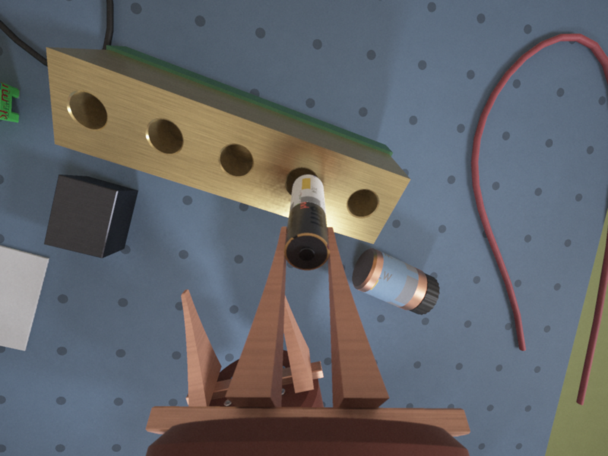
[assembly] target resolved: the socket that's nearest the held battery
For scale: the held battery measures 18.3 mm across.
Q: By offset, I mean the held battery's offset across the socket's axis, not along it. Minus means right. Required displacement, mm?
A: 3.7 mm

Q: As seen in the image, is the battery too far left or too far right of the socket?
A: Too far right

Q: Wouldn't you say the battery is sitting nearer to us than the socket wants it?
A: No

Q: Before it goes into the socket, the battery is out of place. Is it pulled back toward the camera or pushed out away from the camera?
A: Pushed out
